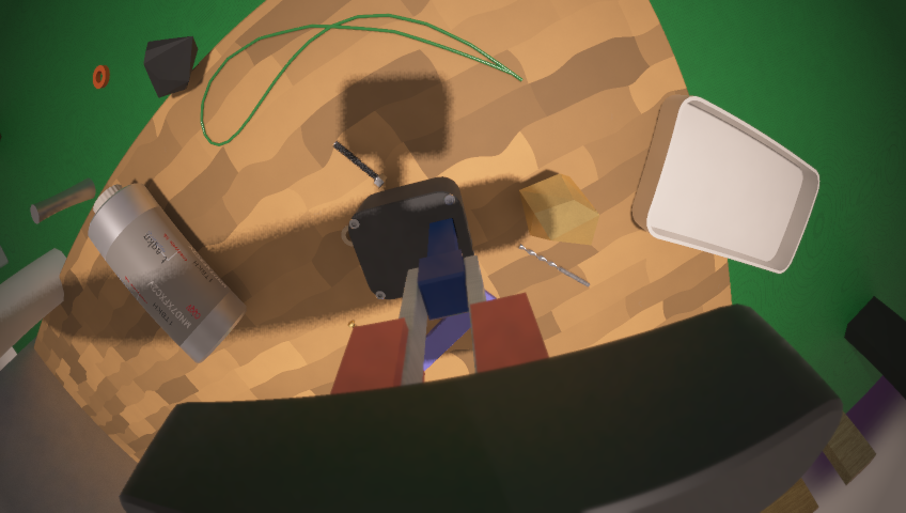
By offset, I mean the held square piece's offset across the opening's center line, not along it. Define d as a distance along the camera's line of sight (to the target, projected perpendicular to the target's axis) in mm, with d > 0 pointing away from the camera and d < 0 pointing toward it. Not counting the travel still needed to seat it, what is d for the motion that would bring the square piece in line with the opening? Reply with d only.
3
